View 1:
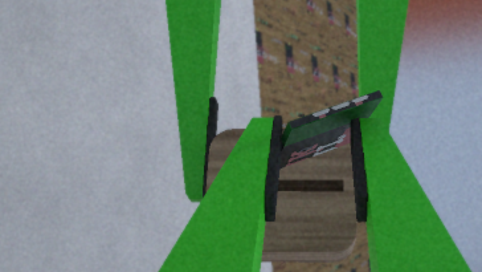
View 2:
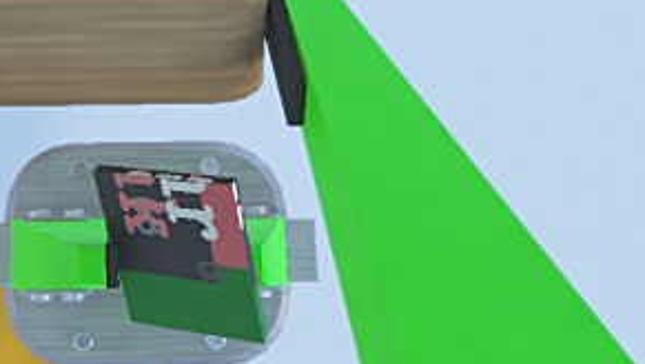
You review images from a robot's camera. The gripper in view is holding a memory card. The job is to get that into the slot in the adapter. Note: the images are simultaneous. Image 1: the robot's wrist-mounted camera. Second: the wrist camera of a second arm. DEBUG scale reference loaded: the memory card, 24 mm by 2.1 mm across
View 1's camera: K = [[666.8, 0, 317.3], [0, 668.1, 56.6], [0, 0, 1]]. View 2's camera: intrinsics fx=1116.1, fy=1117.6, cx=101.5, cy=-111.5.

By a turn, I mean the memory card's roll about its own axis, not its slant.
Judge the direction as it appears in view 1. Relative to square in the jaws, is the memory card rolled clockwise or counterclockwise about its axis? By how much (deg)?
24 deg counterclockwise
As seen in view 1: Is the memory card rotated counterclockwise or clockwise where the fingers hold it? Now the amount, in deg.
24 deg counterclockwise
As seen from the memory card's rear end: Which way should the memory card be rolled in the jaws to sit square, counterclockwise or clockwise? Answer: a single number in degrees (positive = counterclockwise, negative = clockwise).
-24
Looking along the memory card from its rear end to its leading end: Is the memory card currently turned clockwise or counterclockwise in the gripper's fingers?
Counterclockwise
